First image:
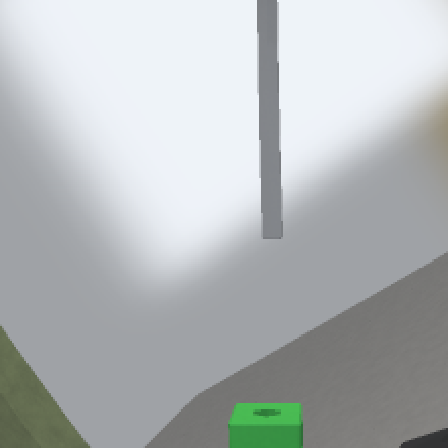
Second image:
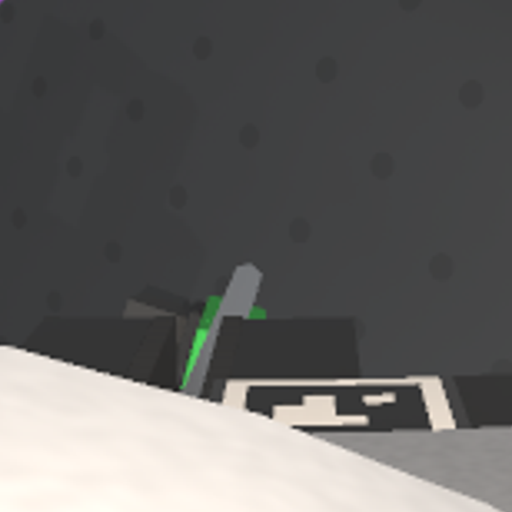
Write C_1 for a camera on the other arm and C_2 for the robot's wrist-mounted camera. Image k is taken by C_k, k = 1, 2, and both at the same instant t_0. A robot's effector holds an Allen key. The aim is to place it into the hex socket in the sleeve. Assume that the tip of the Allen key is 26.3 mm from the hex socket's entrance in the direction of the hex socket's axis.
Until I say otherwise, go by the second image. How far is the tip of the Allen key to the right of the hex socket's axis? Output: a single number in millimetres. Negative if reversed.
6.0

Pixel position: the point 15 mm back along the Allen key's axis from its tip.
(237, 302)

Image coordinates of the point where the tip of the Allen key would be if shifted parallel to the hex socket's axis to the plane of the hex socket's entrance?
(256, 241)

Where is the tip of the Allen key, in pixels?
(247, 277)

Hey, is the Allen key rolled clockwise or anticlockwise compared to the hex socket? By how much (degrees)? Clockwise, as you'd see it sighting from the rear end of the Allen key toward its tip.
Can't tell exactly from this view: probably between 11 deg clockwise and 22 deg anticlockwise. I'd look again from closer, or from another side.

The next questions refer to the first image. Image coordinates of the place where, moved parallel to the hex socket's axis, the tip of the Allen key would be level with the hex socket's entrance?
(273, 379)

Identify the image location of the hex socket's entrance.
(267, 412)

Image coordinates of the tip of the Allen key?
(272, 239)

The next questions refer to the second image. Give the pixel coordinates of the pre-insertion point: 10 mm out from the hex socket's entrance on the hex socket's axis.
(216, 387)

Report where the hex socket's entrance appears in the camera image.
(221, 368)

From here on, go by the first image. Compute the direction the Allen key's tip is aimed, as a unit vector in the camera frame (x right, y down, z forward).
[0.03, 0.99, 0.10]

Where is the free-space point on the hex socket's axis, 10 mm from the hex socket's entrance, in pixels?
(266, 349)

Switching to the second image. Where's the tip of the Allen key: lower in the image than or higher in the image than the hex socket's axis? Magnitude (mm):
higher, 22.1 mm

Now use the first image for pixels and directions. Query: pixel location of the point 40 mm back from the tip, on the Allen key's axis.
(267, 24)
